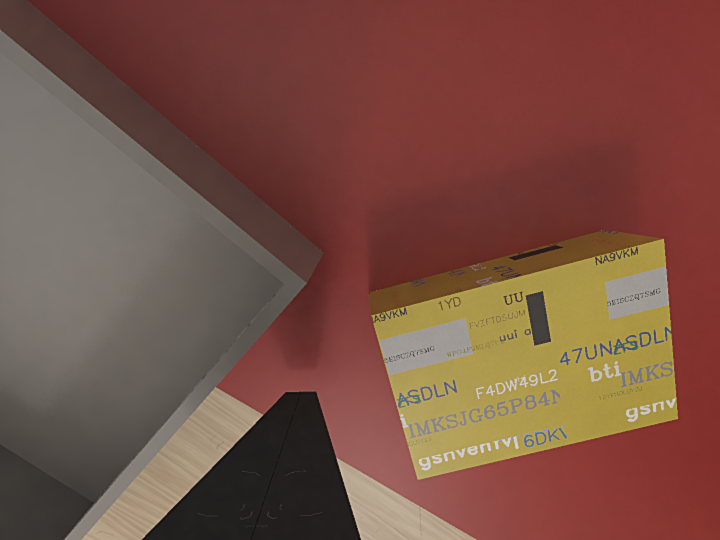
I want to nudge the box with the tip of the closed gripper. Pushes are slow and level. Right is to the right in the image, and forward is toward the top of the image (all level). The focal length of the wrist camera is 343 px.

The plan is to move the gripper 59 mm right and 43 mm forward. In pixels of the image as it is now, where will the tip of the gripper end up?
(458, 297)

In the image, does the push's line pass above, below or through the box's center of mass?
Above it

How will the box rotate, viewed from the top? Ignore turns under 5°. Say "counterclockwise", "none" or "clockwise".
clockwise

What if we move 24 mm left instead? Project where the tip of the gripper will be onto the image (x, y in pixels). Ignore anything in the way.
(241, 402)
